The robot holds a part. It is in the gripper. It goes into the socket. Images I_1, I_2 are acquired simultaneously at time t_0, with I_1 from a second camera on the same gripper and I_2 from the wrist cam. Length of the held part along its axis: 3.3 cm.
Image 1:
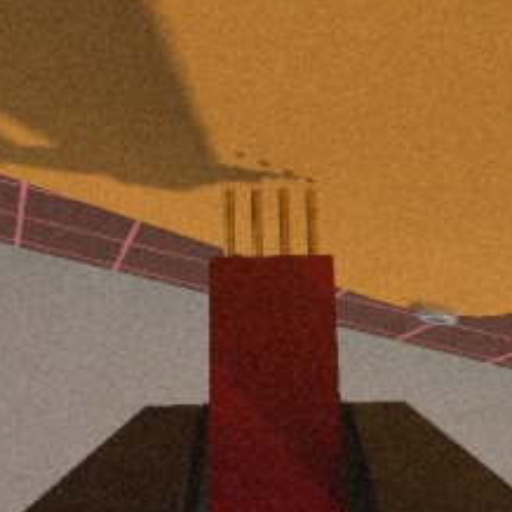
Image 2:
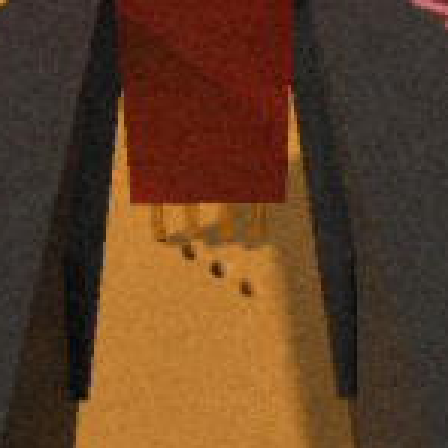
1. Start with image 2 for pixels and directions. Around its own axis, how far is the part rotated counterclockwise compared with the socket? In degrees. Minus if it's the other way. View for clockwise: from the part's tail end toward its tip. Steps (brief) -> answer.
Across its tip, its midline runs from (152, 234) to (265, 233)
Matched to the socket, that would run from (160, 209) to (259, 259)
So it's rolled about 29° counterclockwise
=> 29
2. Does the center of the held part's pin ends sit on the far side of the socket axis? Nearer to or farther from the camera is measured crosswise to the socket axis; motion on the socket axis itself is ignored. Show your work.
Image 2: tip at (209, 234), socket at (205, 259)
Image 1: tip at (269, 190), socket at (272, 168)
Let g be the gap along the axis, d the offset away from image 2's camera, and s the offset to the right in image 2
s ≈ -0.3 mm
In image 2 it looks 1.8 mm out along the axis: 0.58 g + 0.82 d = 1.8
In image 1 it looks 2.2 mm out along the axis: 0.95 g + 0.32 d - 0.08 s = 2.2
Solving: g = 2.0 mm, d = 0.8 mm
=> Yes
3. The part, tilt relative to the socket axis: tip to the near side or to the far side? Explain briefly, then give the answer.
Tip at (209, 234)
20 mm back along its center line: (205, 76)
If it were straight, that would be at (267, 62)
The difference has a component of 30.8 px to the near side
At about 11.35 px/mm, that's 30.8 / 11.35 = 2.7 mm
Its tail end leans asin(2.7 / 20) = 8° that way, so its tip points to the far side
=> Far side
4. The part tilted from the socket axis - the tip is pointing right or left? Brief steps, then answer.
Tip at (209, 234)
20 mm back along its center line: (205, 76)
If it were straight, that would be at (267, 62)
The difference has a component of 53.4 px left
At about 14.81 px/mm, that's 53.4 / 14.81 = 3.6 mm
Its tail end leans asin(3.6 / 20) = 10° that way, so its tip points right
=> Right
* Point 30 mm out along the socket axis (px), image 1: (205, 493)
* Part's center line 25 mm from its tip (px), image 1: (276, 461)
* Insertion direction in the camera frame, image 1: [0.20, -0.91, 0.35]
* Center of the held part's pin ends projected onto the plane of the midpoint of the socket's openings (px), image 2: (203, 249)
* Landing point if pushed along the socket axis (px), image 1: (273, 171)
